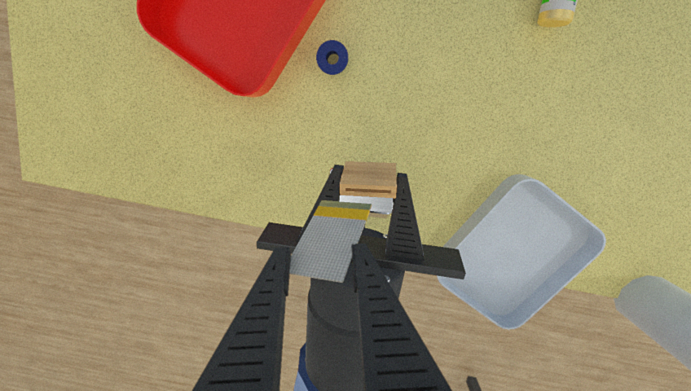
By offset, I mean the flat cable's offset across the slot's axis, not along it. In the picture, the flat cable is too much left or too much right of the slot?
Too much left

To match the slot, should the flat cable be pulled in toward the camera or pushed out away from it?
Pushed out

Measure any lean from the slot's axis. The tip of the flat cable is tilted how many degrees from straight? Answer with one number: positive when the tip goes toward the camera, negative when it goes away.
+6°

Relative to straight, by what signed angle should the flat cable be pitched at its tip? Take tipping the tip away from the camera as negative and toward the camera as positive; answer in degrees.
-6°

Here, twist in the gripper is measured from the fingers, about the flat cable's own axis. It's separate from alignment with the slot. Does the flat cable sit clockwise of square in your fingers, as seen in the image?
No

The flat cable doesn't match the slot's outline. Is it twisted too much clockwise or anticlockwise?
anticlockwise

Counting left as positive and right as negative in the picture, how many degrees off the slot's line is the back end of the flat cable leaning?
10°

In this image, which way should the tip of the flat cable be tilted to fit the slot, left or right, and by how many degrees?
Left, 10 degrees

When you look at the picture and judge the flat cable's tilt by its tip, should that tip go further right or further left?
The tip should go further left.
